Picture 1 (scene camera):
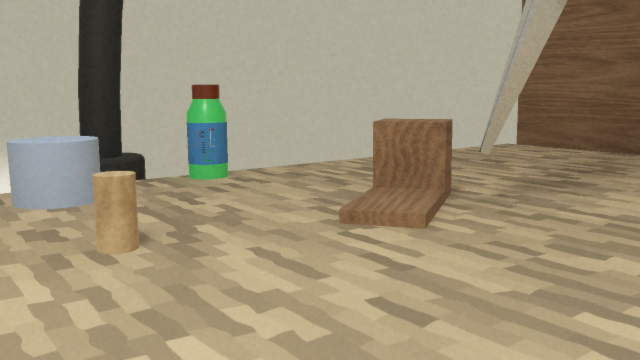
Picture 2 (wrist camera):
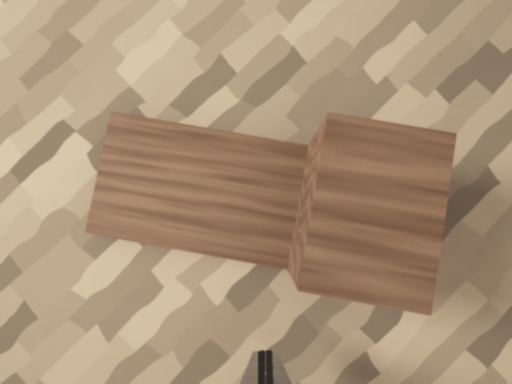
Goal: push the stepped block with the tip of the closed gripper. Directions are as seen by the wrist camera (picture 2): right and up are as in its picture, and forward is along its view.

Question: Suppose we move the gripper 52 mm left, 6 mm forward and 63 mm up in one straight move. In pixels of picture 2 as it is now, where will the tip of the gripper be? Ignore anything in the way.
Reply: [131, 189]

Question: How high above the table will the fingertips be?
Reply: 41 mm

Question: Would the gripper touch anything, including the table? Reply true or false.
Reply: false
